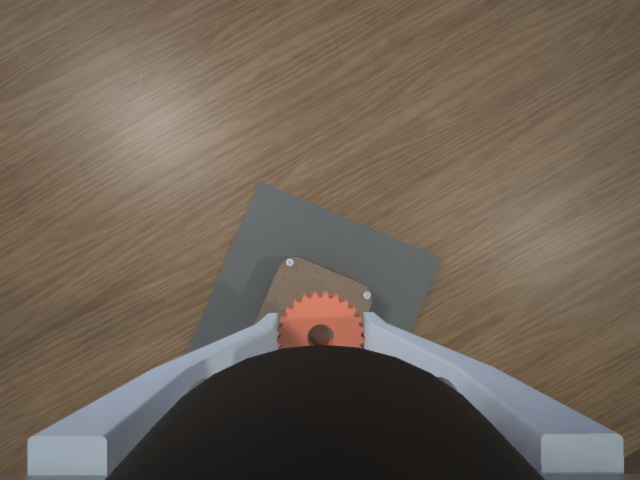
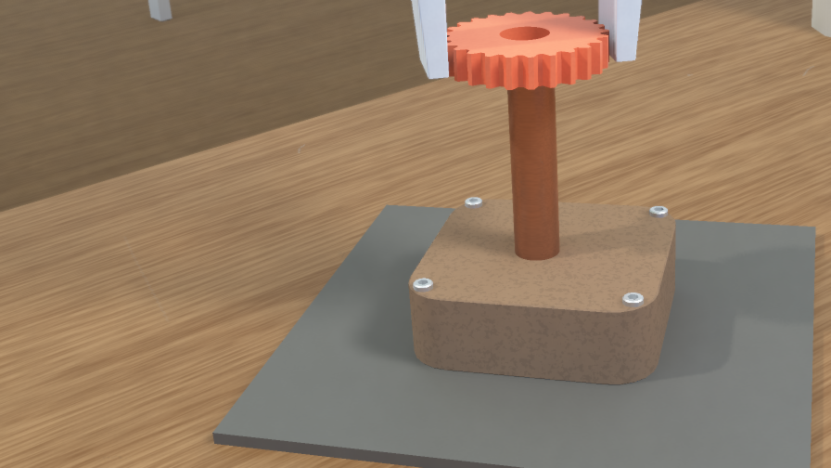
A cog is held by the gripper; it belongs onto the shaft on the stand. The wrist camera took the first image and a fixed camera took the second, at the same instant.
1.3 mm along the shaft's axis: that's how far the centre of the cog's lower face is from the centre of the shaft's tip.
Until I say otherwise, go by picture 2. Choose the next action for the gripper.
Move the cog 1 mm right and 3 mm to the far side. Then guide it straight on.
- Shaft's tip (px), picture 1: (317, 338)
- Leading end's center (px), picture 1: (320, 333)
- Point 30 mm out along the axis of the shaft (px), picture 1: (317, 359)
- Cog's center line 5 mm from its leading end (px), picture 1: (320, 336)
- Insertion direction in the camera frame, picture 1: [-0.01, 0.02, 1.00]
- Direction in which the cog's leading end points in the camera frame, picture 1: [0.01, 0.02, 1.00]
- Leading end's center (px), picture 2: (525, 63)
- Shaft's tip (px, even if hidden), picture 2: (530, 64)
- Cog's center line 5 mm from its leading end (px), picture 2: (524, 44)
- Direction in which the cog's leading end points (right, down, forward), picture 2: [0.06, 0.91, 0.41]
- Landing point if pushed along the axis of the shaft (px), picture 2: (525, 68)
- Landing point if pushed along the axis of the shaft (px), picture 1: (320, 332)
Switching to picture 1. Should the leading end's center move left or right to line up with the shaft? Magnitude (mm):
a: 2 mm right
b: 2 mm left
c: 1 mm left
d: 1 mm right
b
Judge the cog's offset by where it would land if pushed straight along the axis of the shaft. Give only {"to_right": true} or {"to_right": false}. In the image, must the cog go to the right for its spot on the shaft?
{"to_right": false}
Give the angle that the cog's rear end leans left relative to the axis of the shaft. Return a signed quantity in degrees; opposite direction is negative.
1
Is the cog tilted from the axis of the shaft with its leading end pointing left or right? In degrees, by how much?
Right, 1 degree
